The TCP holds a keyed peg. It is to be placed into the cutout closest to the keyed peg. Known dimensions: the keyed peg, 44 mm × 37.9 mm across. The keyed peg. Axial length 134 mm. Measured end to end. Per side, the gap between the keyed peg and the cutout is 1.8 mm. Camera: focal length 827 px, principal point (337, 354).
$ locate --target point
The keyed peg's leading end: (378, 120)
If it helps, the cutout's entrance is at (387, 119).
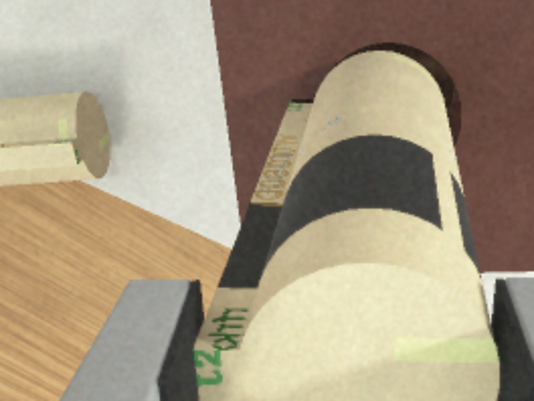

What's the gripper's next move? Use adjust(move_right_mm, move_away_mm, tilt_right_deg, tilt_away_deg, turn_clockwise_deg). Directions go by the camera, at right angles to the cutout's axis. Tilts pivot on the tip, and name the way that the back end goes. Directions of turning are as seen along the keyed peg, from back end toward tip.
adjust(2.5, -0.4, -1, 1, -3)

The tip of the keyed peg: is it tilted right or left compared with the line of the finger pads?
right

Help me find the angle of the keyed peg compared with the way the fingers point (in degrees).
3°

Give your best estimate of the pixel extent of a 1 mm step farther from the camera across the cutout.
3.5

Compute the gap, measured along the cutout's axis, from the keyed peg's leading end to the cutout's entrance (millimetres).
1 mm

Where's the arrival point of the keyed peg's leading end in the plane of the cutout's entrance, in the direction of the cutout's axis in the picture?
(378, 120)

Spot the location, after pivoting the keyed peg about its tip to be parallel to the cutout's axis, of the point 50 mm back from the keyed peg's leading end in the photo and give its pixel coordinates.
(371, 184)

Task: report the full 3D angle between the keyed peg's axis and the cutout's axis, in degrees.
1°
